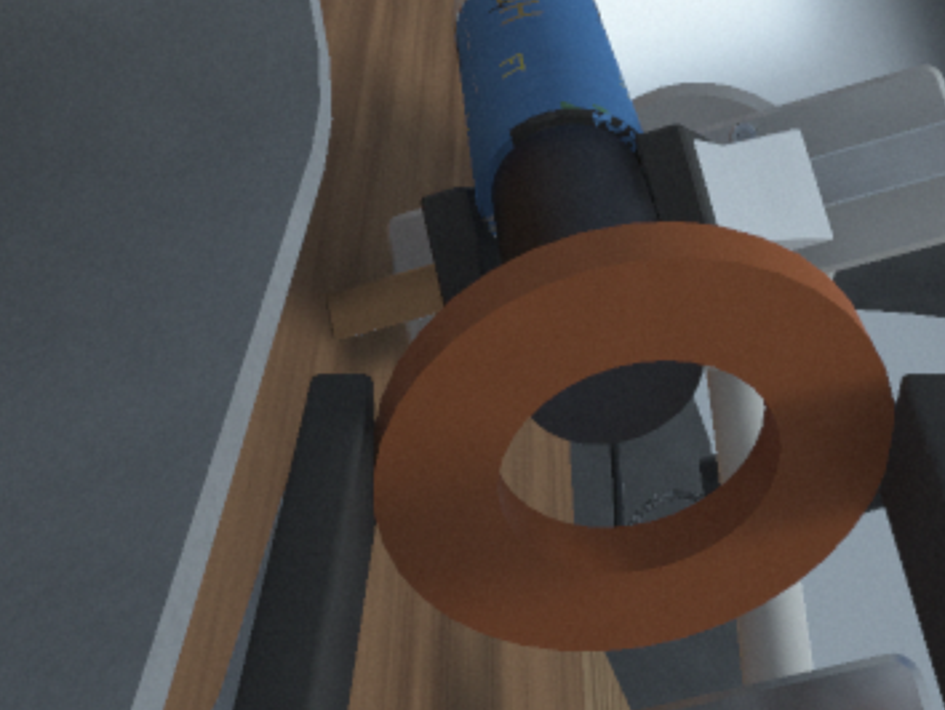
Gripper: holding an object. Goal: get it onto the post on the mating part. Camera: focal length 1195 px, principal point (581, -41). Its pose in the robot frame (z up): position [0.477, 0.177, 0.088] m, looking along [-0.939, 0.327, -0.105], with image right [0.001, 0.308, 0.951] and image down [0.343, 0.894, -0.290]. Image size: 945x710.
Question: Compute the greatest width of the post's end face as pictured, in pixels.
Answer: 188 px

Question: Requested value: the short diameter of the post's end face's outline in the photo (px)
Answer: 139 px

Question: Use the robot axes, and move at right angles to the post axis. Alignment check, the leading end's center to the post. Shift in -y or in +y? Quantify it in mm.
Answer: -y, 7 mm

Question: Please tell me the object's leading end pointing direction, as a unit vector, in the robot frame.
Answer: [-0.98, -0.13, -0.12]

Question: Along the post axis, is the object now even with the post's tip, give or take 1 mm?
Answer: Yes

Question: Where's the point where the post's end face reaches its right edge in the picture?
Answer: (702, 350)

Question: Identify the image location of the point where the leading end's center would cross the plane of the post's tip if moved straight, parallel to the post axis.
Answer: (630, 426)

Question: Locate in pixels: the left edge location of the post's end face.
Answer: (521, 399)

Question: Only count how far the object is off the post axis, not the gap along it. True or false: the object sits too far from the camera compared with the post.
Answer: True

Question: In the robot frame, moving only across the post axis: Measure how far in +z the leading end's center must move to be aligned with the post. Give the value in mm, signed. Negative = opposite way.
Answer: 0

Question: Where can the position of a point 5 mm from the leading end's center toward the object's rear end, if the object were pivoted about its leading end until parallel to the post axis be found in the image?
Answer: (640, 468)

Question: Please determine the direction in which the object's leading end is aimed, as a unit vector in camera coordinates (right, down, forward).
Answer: [-0.15, -0.42, 0.90]

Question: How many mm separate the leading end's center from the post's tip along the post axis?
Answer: 0 mm

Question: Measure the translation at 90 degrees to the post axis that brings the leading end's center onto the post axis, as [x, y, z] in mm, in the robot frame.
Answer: [0.9, -7.1, 0.4]

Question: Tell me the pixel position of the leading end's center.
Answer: (630, 428)

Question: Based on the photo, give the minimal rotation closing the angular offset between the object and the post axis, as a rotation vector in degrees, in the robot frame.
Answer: [0, 0, 0]

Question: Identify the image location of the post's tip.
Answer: (612, 374)

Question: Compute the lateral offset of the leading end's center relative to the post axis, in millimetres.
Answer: 7 mm

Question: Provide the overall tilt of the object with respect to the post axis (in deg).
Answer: 0 deg
